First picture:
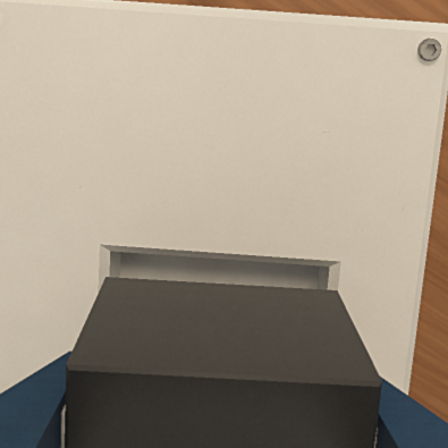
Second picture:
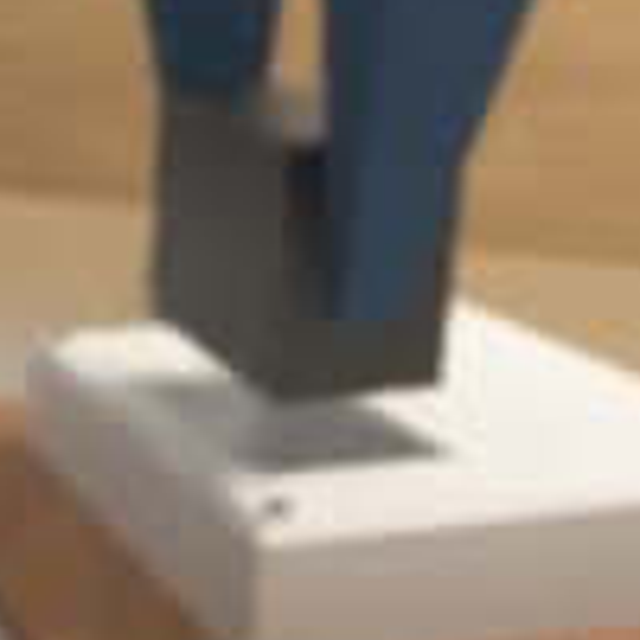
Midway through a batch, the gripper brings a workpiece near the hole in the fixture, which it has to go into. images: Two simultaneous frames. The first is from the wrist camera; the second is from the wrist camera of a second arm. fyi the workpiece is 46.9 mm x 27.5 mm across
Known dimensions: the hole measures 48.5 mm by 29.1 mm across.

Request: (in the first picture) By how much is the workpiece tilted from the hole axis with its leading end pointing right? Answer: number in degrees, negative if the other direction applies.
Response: -2.0

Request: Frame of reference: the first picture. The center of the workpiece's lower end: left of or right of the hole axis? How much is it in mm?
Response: right, 0.8 mm

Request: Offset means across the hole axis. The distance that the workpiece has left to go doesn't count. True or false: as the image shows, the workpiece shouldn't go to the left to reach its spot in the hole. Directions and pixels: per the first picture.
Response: False

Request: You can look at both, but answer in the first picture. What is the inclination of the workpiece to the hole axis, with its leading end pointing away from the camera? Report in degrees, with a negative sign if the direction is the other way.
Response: 0.0

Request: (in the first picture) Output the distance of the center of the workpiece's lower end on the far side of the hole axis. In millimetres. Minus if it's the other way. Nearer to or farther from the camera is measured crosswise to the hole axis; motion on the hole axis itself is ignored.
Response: 0.0

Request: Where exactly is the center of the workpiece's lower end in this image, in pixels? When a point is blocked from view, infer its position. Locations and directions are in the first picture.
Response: (217, 345)

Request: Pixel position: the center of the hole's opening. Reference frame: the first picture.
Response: (215, 324)

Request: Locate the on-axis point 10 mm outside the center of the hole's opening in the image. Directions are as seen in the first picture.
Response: (213, 343)

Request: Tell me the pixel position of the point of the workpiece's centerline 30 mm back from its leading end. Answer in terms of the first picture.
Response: (218, 425)

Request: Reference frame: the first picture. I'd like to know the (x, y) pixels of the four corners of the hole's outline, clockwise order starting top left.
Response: (108, 253), (330, 269), (318, 392), (104, 377)

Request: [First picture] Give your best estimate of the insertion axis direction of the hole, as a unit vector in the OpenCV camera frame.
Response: [0.01, -0.19, 0.98]

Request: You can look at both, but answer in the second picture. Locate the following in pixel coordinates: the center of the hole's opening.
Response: (278, 412)

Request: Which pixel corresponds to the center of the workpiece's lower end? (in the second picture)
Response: (284, 351)

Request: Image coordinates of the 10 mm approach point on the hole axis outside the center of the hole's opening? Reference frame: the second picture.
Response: (281, 353)

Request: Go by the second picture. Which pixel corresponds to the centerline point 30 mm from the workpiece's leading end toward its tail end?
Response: (296, 167)

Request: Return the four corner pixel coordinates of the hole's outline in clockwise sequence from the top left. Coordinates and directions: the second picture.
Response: (139, 378), (291, 364), (443, 453), (263, 471)

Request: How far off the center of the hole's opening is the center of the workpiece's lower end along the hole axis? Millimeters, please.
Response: 10.7 mm

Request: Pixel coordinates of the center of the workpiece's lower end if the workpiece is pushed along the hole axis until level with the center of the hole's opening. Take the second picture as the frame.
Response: (281, 414)

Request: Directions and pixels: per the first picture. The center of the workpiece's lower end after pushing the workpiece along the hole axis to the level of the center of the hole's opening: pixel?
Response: (218, 324)
